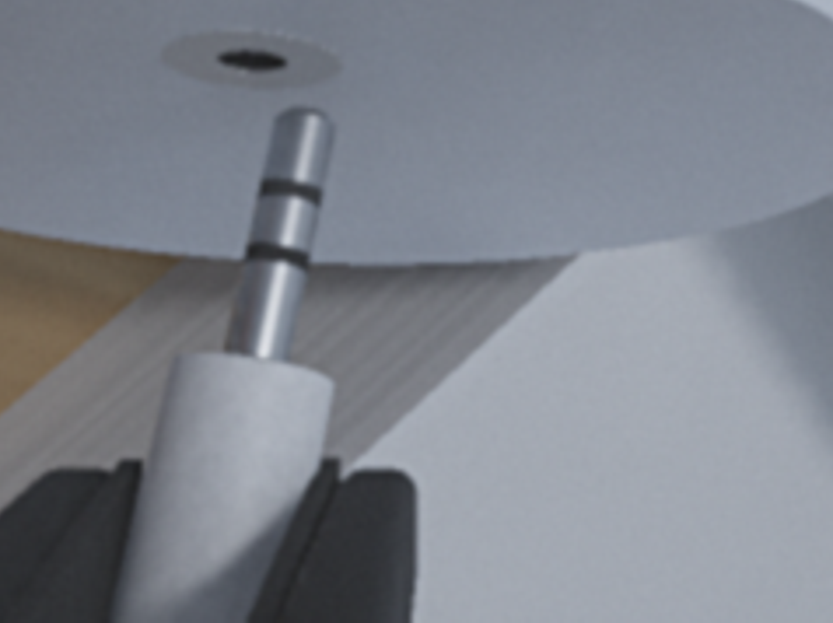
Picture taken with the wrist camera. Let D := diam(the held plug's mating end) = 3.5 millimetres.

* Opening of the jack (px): [252, 60]
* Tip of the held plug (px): [307, 114]
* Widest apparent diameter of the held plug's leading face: 44 px
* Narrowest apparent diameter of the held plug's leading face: 13 px
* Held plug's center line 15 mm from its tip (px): [248, 392]
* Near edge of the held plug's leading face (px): [308, 107]
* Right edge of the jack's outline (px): [287, 62]
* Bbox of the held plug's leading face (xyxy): [285, 106, 329, 121]
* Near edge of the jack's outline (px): [252, 49]
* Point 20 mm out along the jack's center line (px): [211, 454]
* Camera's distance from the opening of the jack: 9.5 cm
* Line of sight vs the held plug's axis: 72.9°
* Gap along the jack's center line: 0.2 cm
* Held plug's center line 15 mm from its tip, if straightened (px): [283, 395]

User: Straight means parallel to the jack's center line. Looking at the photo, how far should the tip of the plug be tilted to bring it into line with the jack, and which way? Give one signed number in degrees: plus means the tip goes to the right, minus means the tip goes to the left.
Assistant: -6.9°

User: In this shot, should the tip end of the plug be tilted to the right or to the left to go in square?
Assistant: It should be tilted to the left.

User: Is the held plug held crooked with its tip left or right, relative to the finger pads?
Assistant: Right

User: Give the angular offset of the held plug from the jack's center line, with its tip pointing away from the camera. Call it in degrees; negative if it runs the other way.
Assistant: 0.5

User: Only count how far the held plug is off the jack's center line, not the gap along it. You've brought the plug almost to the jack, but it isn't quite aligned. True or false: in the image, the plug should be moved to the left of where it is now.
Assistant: True

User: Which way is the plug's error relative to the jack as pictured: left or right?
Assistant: Right

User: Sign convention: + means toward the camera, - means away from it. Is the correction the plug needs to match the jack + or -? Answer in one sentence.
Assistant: The correction is +.

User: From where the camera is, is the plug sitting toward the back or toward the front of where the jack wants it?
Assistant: back
